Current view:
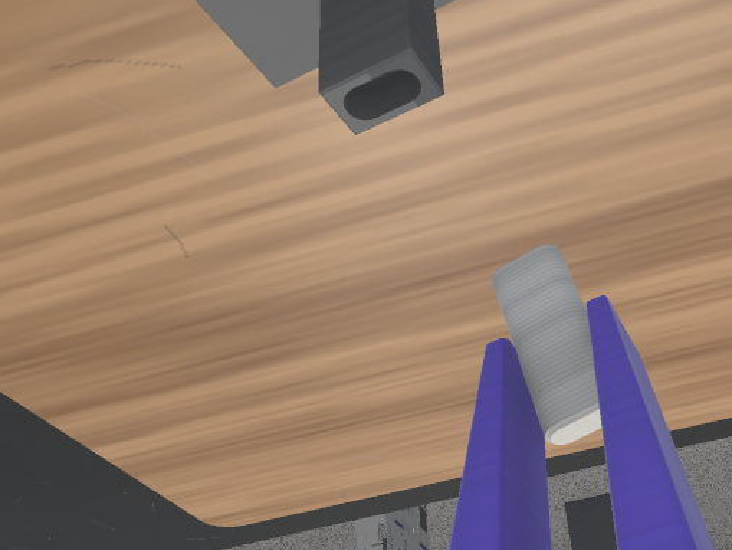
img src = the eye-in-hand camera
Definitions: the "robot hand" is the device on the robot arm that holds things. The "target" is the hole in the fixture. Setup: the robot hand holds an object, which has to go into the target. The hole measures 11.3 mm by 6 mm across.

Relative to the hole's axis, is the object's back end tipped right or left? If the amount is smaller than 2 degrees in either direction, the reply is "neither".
right
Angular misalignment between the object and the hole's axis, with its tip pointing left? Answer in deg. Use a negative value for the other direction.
8
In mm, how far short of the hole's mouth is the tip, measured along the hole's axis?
21.1 mm
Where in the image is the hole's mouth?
(382, 95)
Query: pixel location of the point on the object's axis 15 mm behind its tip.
(558, 350)
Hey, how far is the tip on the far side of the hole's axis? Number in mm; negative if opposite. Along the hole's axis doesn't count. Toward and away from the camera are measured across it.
13.7
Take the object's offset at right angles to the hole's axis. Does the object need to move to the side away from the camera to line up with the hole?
No
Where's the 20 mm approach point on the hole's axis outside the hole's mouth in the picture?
(387, 203)
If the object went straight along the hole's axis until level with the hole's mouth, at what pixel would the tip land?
(507, 155)
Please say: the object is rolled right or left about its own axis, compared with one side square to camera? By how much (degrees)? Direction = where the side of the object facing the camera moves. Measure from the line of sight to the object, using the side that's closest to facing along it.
left, 12 degrees
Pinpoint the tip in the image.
(525, 264)
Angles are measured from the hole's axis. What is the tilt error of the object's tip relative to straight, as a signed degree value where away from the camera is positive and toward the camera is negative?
+4°
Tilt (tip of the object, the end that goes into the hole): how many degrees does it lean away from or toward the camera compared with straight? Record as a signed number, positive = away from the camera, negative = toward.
4°
